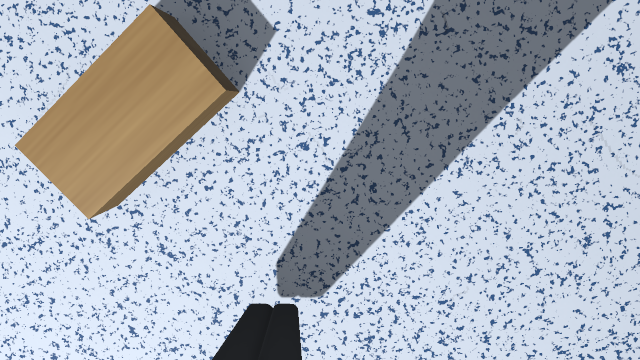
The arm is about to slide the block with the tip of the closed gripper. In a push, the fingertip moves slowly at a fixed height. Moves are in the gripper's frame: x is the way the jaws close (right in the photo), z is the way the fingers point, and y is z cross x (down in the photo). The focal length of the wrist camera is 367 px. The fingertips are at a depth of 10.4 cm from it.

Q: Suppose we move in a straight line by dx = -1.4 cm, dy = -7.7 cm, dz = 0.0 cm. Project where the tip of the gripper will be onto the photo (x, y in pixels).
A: [202, 32]

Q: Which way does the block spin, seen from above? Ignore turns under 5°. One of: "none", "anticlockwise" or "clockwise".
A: anticlockwise

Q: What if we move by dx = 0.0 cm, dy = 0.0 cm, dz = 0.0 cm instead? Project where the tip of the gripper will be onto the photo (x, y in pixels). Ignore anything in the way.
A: [274, 321]

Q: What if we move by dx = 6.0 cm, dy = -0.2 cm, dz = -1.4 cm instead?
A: [513, 349]
